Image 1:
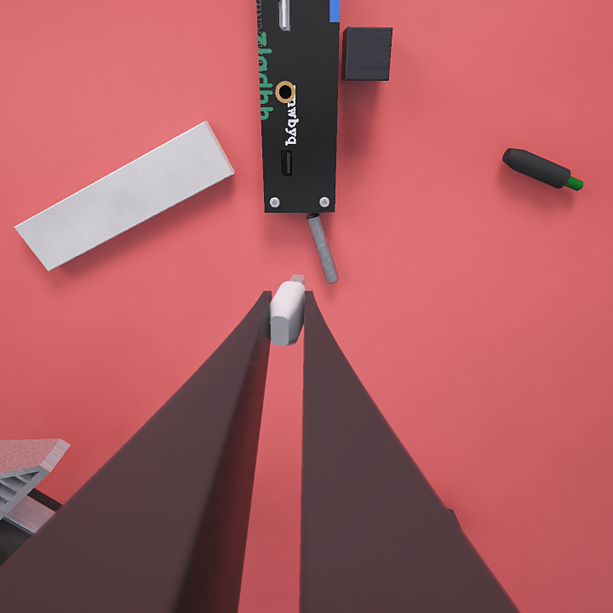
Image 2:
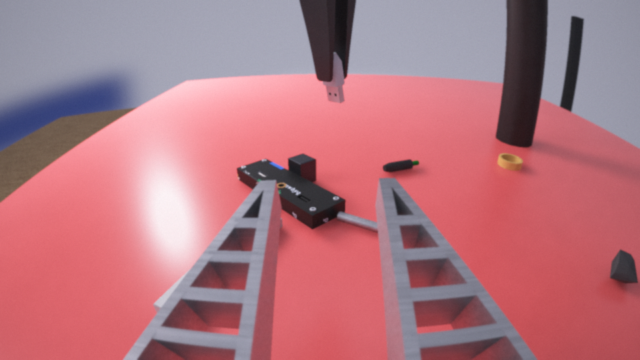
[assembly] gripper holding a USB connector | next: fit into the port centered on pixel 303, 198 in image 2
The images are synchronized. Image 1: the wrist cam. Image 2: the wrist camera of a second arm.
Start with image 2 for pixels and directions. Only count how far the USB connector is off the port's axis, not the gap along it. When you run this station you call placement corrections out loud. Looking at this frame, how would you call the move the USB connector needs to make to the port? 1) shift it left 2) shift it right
1

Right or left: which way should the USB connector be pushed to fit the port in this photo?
It should be pushed to the left.

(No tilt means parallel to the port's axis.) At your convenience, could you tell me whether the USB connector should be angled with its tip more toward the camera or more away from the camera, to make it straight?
Toward

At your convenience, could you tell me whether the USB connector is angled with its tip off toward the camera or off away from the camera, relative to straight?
Away

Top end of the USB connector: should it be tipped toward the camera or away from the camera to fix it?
away

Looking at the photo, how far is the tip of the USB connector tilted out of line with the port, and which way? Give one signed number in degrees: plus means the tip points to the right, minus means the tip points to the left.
8.8°

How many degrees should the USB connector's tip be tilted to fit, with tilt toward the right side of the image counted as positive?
-8.8°

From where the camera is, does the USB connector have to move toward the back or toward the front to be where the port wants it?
back

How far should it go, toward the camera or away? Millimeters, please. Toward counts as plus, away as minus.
-20.0 mm
